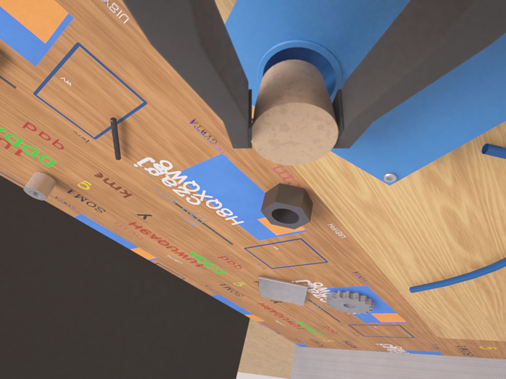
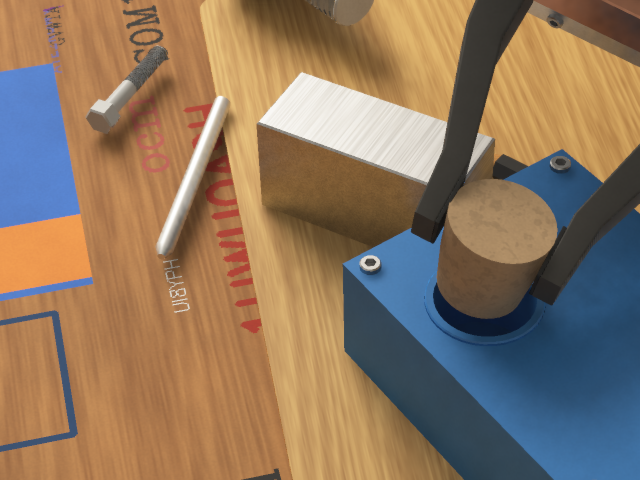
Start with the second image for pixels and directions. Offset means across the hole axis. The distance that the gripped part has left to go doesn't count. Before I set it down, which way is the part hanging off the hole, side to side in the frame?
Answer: Left
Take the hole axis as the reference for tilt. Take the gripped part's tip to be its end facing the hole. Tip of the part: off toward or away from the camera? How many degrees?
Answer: Away, 2°
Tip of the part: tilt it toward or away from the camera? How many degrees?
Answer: Toward, 2°
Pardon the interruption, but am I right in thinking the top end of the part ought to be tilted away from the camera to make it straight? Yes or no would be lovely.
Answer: Yes
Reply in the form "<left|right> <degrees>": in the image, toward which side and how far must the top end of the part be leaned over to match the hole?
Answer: left 10
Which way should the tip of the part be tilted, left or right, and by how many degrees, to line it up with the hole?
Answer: Right, 10 degrees
